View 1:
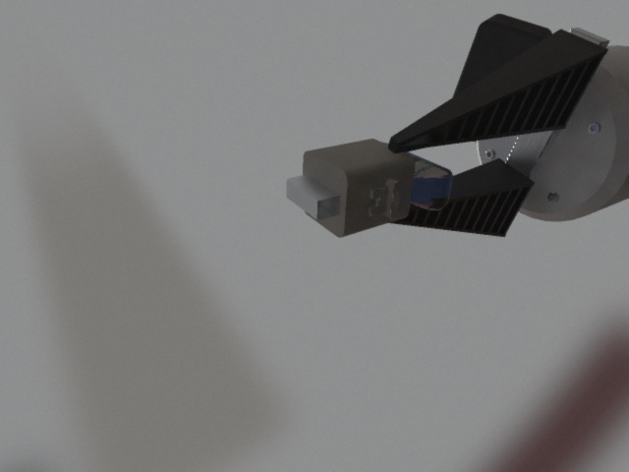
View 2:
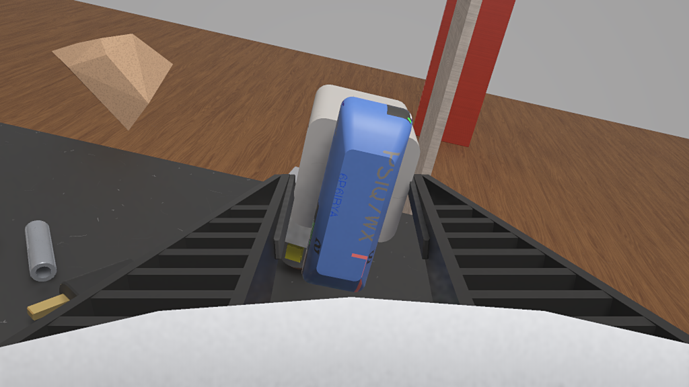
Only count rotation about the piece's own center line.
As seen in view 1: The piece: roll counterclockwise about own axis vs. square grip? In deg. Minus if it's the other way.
13
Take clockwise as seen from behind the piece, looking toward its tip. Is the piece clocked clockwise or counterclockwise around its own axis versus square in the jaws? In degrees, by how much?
13° clockwise
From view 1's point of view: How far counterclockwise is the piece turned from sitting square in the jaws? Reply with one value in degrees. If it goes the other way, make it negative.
13
